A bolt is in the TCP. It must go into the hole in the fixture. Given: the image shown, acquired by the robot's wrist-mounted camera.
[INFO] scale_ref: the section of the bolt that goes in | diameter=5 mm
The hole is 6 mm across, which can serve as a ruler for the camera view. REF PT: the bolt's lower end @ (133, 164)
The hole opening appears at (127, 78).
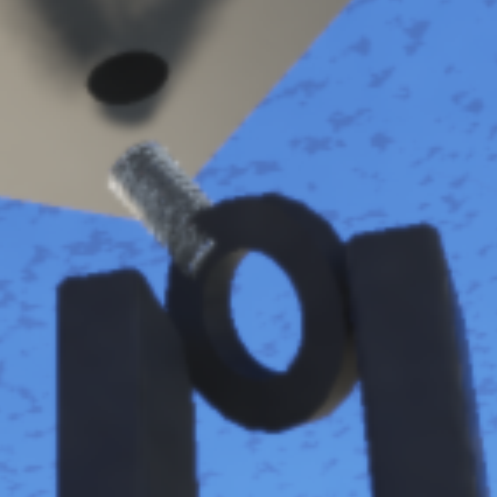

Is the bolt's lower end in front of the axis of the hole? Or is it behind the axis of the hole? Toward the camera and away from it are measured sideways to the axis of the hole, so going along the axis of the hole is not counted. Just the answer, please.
Behind

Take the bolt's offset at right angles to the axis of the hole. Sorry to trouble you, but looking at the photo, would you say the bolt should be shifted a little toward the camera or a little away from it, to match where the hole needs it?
toward

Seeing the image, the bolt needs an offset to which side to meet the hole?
The right

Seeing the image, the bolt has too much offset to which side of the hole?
The left
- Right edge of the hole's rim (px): (168, 67)
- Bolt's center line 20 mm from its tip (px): (307, 359)
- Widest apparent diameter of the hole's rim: 84 px
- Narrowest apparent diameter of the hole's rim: 51 px
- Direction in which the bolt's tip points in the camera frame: [-0.57, -0.62, 0.54]
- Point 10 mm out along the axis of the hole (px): (158, 191)
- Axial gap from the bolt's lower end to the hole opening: 2.8 mm
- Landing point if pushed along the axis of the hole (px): (126, 134)
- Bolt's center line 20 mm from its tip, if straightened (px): (196, 405)
